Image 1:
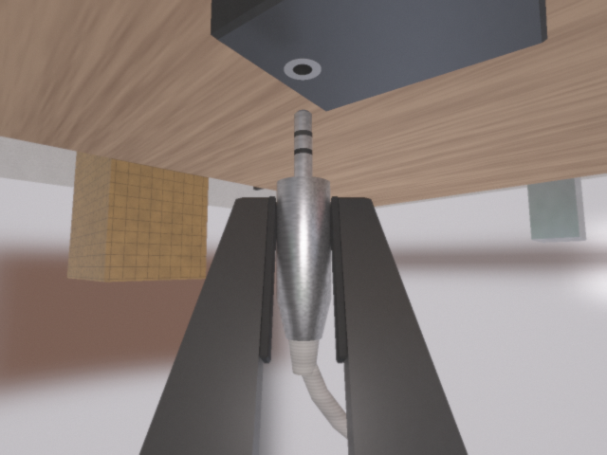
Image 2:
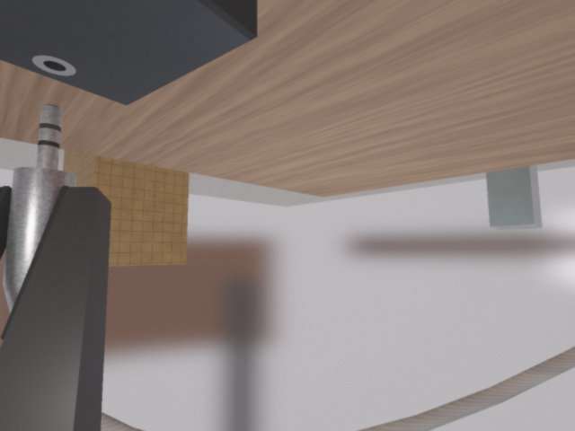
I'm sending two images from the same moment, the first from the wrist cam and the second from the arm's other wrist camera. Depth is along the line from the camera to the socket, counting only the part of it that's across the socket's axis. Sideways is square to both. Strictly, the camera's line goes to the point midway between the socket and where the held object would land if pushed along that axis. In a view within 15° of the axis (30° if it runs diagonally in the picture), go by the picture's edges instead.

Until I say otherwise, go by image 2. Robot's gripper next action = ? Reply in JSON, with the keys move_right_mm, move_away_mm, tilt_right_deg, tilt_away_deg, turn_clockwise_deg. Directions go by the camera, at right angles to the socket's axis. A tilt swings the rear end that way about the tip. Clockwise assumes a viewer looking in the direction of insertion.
{"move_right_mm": -0.1, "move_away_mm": 0.0, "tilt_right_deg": 0, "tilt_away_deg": 0, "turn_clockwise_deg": 0}

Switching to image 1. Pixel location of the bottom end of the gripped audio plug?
(303, 112)

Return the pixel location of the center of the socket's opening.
(302, 69)

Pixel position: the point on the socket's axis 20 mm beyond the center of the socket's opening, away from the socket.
(302, 169)

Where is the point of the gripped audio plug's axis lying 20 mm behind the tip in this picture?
(303, 214)

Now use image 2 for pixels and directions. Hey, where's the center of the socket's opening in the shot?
(54, 65)

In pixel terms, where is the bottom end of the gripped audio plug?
(52, 106)

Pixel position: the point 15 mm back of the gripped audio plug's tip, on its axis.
(46, 178)

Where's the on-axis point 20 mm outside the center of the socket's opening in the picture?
(47, 160)

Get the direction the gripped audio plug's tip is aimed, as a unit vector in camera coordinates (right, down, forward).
[0.00, -0.99, 0.11]

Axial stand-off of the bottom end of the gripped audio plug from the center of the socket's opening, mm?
8.8 mm

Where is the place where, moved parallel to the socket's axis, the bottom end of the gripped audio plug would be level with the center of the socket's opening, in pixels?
(55, 66)

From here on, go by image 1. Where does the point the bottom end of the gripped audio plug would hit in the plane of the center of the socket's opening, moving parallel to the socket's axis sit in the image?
(303, 69)
